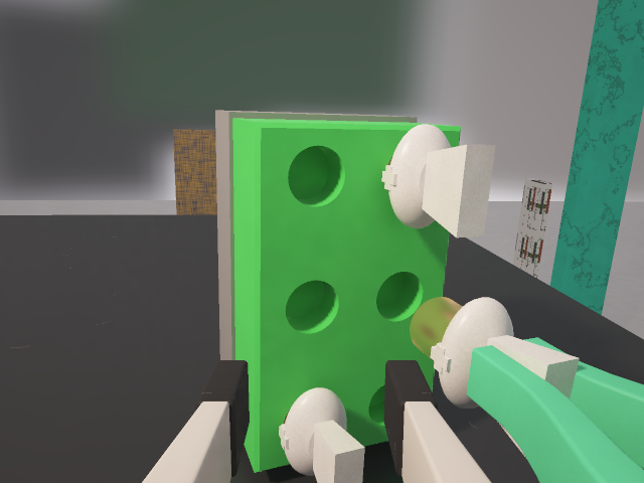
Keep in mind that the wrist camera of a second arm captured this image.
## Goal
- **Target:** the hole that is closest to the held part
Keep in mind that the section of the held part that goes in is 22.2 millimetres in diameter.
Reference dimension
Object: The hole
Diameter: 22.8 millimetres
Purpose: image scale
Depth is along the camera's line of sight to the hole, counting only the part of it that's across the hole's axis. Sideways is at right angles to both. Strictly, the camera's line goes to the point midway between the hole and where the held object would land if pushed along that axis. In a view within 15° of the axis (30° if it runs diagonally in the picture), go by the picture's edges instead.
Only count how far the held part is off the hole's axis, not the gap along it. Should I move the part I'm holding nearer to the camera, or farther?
I should move it farther.
